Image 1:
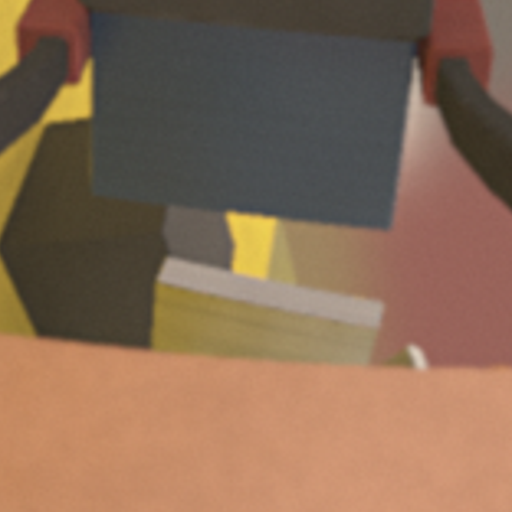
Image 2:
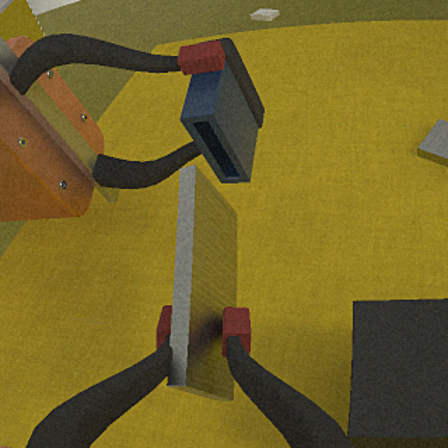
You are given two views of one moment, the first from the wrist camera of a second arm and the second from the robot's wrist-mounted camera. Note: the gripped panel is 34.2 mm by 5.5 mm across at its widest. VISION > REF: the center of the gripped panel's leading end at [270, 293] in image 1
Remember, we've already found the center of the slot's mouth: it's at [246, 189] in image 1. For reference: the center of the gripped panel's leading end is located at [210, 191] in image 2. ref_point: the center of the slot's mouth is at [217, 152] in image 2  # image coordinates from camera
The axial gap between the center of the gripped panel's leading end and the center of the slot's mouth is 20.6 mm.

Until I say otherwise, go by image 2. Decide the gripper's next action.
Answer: Swing the gripped panel's tail end 10 degrees to the left, pivoting on its tip. Roll it 3 degrees clockwise, as seen from its tail end. Shift the gripped panel 5.4 mm further from the camera. Then push it straight in.
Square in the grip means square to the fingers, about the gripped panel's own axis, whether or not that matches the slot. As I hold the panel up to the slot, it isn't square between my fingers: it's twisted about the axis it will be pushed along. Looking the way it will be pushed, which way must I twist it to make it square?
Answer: Clockwise
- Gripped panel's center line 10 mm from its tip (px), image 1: [263, 333]
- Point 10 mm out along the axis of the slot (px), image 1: [241, 245]
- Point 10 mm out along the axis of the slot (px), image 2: [213, 174]
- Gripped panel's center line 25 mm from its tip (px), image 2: [209, 259]
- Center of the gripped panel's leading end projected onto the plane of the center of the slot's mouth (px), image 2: [220, 144]
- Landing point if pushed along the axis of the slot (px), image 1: [280, 181]
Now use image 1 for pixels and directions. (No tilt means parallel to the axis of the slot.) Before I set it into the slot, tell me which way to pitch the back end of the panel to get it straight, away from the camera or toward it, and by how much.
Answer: Toward the camera by 10°
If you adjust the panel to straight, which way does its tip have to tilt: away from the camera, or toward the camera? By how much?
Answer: Away from the camera, 10 degrees
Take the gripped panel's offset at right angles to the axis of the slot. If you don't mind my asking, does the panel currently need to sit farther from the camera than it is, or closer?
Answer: closer
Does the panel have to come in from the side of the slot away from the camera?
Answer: Yes
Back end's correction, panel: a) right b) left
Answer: a
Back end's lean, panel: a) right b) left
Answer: b
